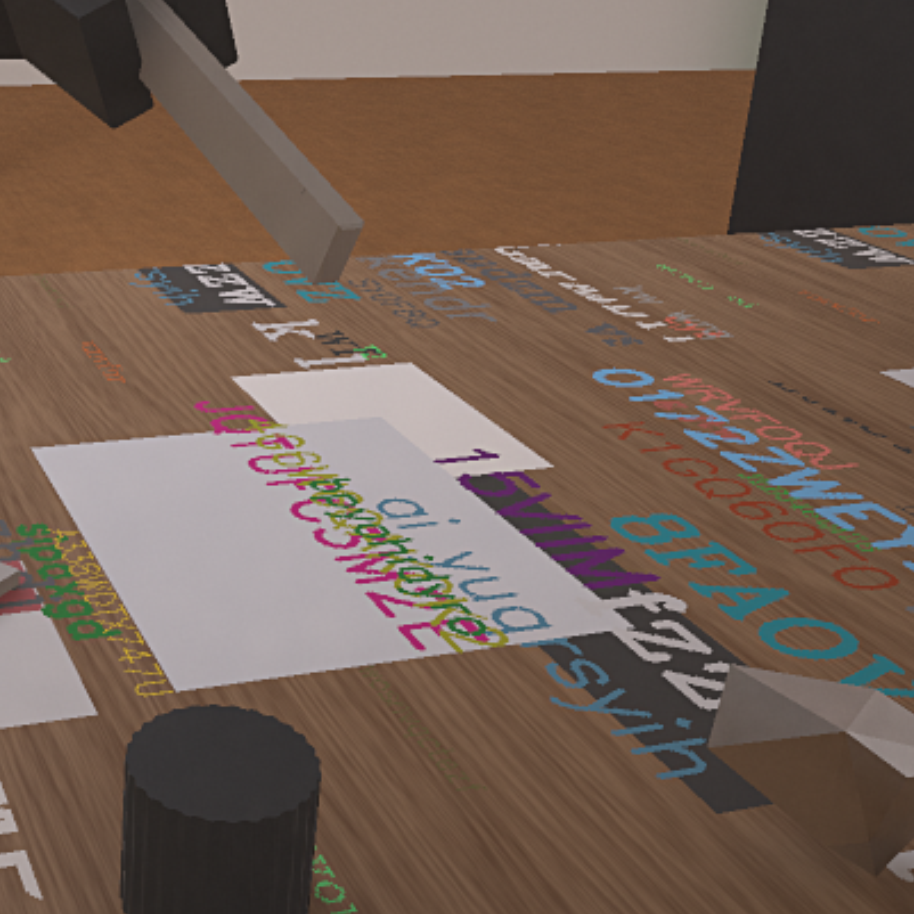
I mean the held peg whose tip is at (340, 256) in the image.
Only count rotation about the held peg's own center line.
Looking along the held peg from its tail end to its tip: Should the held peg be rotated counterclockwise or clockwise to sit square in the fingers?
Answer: clockwise
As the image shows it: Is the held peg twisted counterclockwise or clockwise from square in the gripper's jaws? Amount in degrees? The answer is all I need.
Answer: clockwise, 28 degrees
